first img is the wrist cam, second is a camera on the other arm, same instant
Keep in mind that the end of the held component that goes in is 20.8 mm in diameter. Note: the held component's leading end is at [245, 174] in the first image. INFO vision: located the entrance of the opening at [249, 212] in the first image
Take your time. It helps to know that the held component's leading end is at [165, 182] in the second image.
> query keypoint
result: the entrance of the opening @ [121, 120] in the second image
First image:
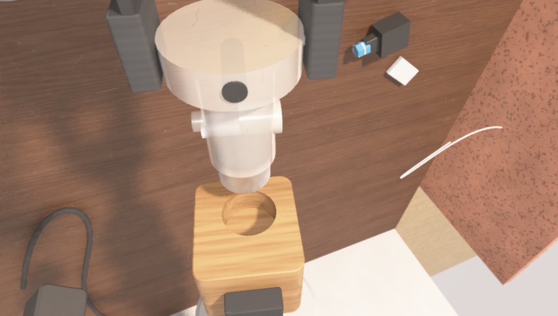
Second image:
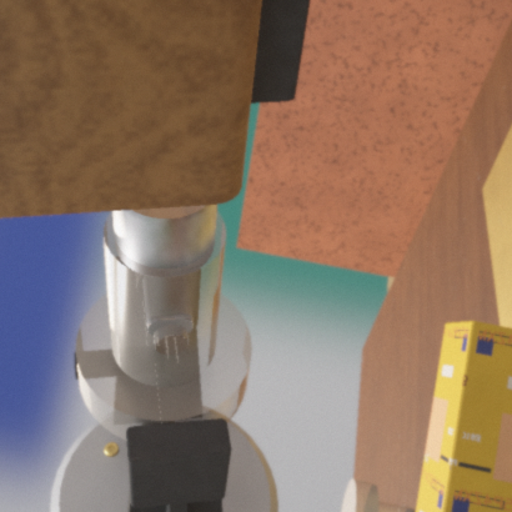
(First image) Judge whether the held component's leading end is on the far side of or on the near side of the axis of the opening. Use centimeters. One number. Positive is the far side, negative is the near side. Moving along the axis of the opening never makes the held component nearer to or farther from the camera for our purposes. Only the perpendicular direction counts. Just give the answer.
+0.8

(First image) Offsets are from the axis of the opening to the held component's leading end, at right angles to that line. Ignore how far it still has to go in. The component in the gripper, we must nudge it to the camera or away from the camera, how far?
To the camera, 8 mm.

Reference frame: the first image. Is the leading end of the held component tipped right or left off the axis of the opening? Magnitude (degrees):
0 deg
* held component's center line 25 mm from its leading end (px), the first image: [240, 130]
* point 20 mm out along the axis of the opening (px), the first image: [246, 182]
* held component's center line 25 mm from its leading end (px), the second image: [164, 267]
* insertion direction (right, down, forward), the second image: [0.02, -0.69, -0.72]
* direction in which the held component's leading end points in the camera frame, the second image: [0.02, -0.69, -0.72]
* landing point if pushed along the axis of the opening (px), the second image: [165, 119]
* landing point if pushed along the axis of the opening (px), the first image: [247, 197]
